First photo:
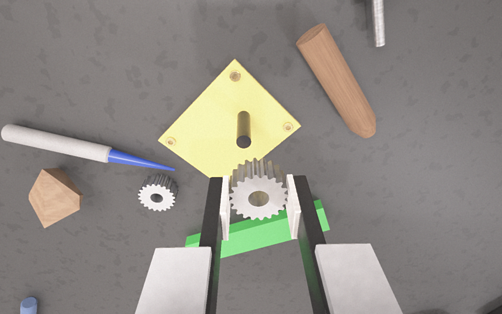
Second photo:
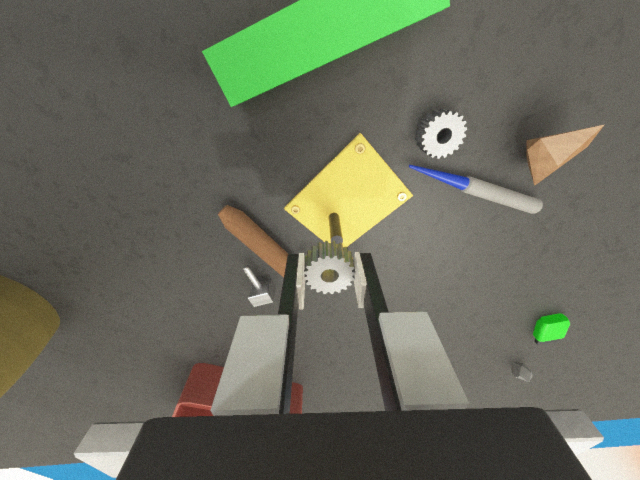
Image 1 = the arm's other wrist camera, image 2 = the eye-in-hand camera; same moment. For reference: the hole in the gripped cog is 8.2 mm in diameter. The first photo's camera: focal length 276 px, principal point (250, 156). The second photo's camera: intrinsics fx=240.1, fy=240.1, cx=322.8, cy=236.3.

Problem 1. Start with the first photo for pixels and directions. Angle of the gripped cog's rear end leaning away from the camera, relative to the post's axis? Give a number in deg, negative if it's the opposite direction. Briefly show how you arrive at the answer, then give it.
If it were straight, the gripped cog would be seen about 39° from end-on
It's seen about 39° from end-on
Its rear end leans 39 - 39 = 0°
Final answer: 0
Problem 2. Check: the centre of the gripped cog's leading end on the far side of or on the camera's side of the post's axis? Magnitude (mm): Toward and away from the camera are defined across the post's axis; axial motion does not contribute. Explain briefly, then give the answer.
The first photo: leading end at (257, 180), post at (243, 142)
The second photo: leading end at (328, 259), post at (336, 241)
Let g be the gap along the axis, d the offset away from the first photo's camera, and s the offset to the right in the first photo
s ≈ 5.6 mm
In the first photo it looks 16.0 mm out along the axis: 0.51 g + 0.86 d - 0.04 s = 16.0
In the second photo it looks 8.7 mm out along the axis: 0.58 g - 0.81 d - 0.08 s = 8.7
Solving: g = 23.0 mm, d = 5.2 mm
Final answer: far side, 5.2 mm
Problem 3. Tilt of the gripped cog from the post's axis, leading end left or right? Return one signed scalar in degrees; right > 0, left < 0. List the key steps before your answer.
Leading end at (257, 180)
10 mm back along its center line: (258, 196)
If it were straight, that would be at (258, 196)
The difference has a component of 0.0 px right
At about 2.57 px/mm, that's 0.0 / 2.57 = 0.0 mm
Its rear end leans asin(0.0 / 10) = 0° that way
Final answer: 0
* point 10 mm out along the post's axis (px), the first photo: (243, 153)
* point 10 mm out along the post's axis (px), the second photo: (338, 251)
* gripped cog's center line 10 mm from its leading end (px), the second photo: (329, 274)
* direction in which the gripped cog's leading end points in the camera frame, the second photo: [-0.02, -0.56, 0.83]
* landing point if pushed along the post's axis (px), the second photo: (327, 233)
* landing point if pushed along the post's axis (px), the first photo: (255, 150)
